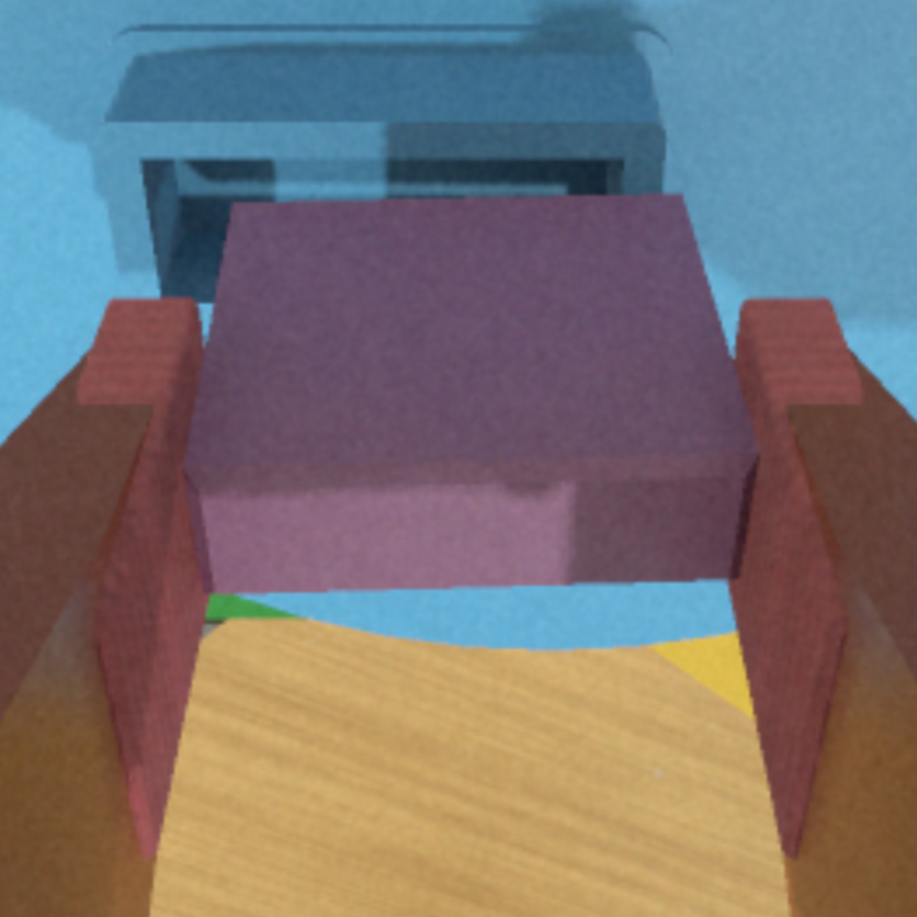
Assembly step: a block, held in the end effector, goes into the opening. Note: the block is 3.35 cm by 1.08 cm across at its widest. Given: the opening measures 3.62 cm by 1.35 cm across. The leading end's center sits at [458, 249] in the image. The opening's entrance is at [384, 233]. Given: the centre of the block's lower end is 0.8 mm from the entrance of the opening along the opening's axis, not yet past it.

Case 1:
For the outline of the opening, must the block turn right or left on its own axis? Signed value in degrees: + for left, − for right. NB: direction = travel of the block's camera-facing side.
0

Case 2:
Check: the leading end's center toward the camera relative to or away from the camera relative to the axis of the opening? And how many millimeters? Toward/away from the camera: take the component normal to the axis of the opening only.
away, 0.6 mm

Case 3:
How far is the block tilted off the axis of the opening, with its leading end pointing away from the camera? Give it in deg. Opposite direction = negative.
-1

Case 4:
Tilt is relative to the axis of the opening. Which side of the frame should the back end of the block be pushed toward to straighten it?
Left

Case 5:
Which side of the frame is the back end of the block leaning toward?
Right
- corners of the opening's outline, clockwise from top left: [139, 158], [624, 158], [613, 303], [161, 303]
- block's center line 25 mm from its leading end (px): [470, 480]
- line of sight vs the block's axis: 35°
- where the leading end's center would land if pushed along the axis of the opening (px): [458, 243]
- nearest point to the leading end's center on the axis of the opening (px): [384, 239]
